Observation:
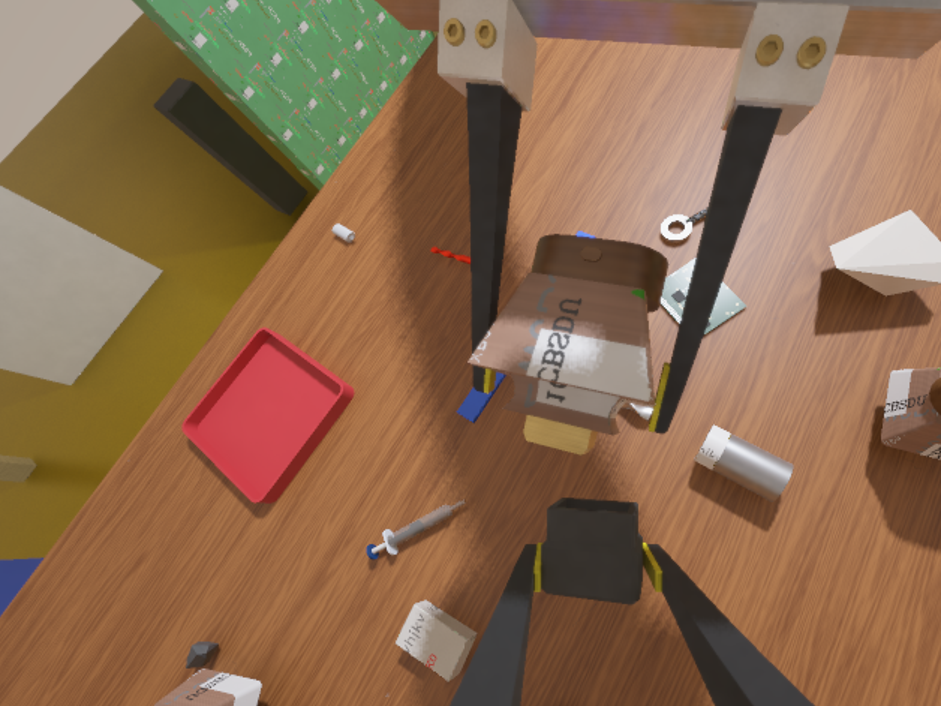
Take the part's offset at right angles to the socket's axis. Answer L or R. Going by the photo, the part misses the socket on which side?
L
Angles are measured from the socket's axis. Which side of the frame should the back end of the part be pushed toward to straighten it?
Left
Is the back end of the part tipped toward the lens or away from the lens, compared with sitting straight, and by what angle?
Toward the lens, 3°
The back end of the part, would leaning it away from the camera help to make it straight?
Yes
